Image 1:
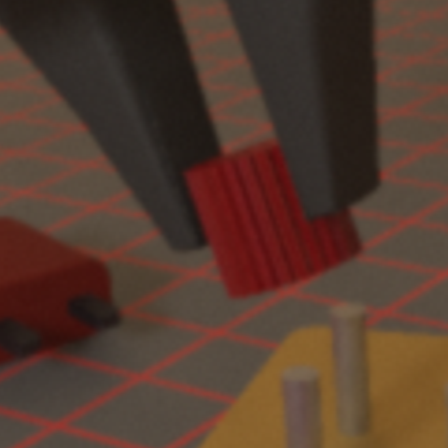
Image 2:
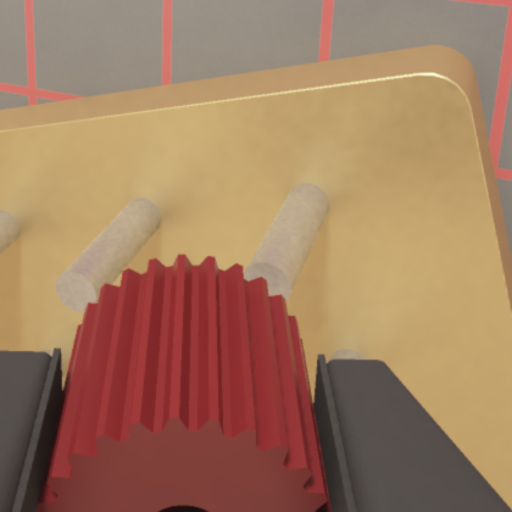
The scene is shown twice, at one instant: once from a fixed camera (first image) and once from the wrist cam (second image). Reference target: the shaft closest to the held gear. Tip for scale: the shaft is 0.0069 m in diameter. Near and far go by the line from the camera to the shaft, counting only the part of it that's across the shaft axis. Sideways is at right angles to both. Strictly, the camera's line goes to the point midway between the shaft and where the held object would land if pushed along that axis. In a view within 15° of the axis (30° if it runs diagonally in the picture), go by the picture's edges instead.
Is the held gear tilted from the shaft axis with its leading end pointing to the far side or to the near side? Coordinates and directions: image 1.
near side
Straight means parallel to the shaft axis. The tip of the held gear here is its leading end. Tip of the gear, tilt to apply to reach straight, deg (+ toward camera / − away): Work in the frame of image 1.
-13°
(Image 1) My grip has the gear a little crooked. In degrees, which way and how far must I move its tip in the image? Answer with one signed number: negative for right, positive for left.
16°
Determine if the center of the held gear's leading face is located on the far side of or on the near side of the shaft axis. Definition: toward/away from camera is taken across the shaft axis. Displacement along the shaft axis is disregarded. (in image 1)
near side
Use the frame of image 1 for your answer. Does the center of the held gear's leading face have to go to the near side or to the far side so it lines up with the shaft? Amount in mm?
4.8 mm to the far side
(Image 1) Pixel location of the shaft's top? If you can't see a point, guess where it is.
(300, 373)
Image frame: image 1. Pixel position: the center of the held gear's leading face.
(296, 273)
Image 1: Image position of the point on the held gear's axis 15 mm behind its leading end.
(268, 193)
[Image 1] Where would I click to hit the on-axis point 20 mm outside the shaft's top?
(293, 269)
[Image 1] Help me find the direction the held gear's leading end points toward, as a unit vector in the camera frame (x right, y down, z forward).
[0.33, 0.94, -0.04]
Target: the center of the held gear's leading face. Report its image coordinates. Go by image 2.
(188, 352)
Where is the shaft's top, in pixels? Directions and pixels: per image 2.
(266, 285)
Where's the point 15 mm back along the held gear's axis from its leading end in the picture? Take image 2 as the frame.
(185, 459)
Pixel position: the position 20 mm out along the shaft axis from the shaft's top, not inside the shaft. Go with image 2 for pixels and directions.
(216, 380)
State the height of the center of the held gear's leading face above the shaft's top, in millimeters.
21.1
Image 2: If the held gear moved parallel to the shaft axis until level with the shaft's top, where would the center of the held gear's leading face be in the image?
(245, 256)
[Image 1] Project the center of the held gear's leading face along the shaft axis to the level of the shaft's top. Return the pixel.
(303, 384)
